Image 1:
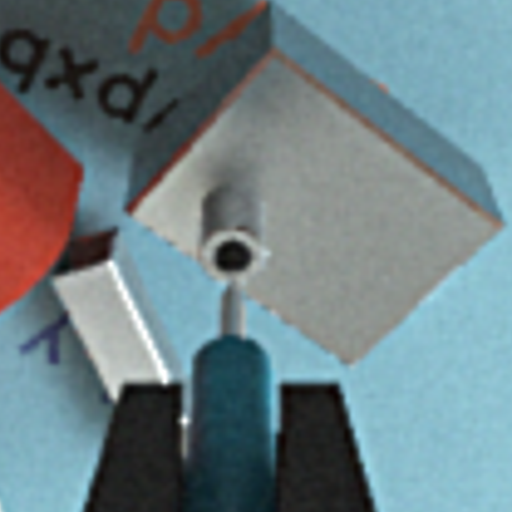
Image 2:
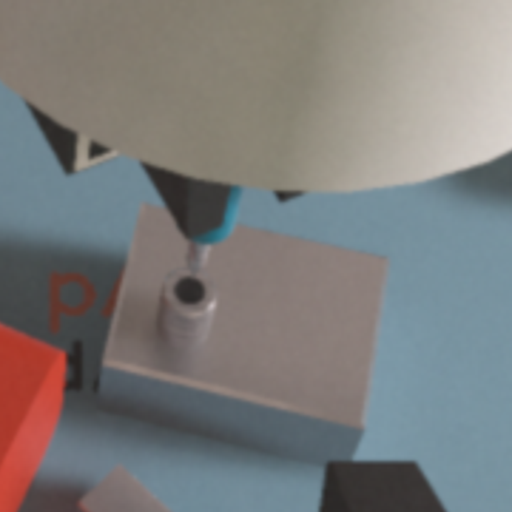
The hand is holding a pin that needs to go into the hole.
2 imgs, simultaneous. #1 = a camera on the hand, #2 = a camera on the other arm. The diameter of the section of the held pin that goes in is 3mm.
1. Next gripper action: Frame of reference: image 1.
It's lined up and straight, so push it straight in.

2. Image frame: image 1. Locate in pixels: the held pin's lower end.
[232, 280]

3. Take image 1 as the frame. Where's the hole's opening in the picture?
[232, 256]

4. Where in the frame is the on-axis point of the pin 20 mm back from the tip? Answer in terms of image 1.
[231, 385]

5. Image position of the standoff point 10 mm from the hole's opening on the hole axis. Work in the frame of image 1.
[232, 302]

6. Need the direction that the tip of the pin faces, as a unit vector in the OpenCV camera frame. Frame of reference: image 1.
[-0.01, -0.43, 0.90]

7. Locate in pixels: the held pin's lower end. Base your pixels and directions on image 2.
[192, 274]

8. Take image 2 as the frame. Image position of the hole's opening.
[189, 290]

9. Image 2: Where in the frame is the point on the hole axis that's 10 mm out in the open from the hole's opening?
[196, 259]

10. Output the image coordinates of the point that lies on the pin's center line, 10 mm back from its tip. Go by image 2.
[199, 242]

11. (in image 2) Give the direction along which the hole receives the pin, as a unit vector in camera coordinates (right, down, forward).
[0.04, 0.59, 0.81]

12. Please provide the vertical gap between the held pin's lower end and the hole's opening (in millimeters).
5

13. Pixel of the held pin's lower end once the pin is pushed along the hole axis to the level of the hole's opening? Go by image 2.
[189, 290]

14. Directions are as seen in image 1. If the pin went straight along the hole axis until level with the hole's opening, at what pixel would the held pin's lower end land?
[232, 256]
